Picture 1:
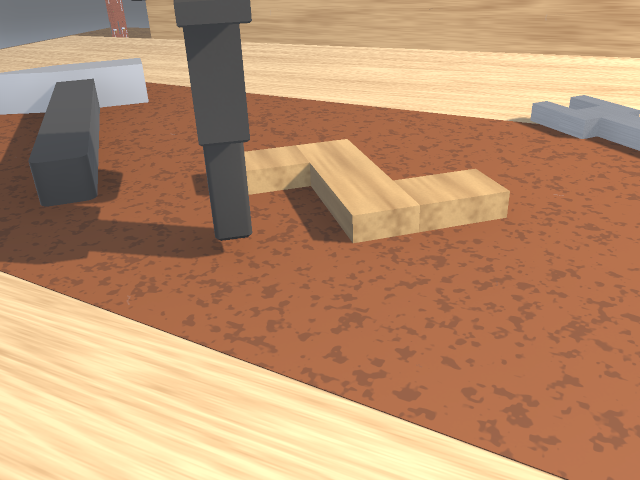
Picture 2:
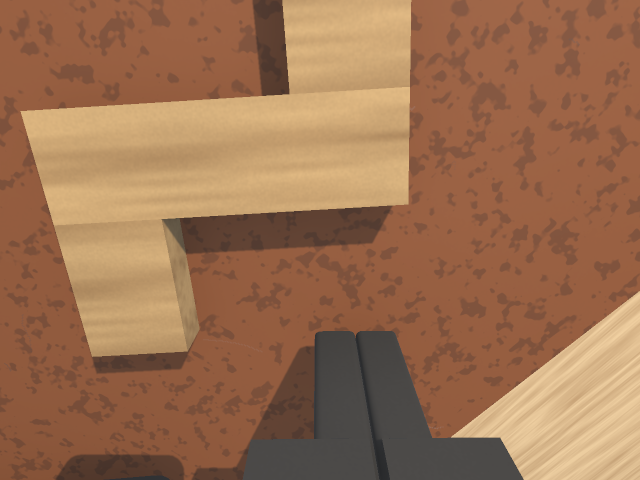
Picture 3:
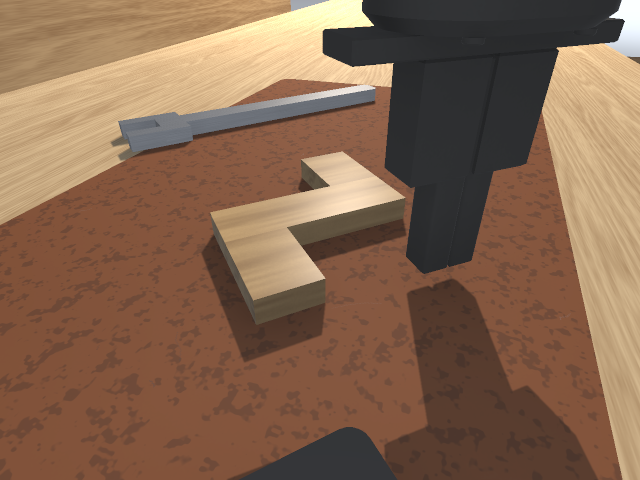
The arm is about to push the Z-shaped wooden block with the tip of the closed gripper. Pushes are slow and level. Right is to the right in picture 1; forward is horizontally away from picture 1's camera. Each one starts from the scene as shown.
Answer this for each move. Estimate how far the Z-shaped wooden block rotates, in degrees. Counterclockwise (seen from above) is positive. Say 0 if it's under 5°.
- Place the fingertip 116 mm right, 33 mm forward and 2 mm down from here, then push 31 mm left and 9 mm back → -8
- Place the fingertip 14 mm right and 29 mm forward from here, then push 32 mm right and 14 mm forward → 0
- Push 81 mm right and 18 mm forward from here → 41
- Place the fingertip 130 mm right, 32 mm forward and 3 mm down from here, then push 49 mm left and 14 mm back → -12
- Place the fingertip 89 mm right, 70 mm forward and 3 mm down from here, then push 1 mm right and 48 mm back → -20
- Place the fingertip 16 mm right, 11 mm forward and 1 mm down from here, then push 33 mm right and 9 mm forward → 15
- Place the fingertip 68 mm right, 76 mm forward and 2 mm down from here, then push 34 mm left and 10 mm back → 20
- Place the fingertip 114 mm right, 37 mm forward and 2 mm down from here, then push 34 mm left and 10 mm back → -9
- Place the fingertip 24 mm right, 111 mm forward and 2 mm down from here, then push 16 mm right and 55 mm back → 0
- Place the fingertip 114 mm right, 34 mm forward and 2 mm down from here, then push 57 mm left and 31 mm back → -33
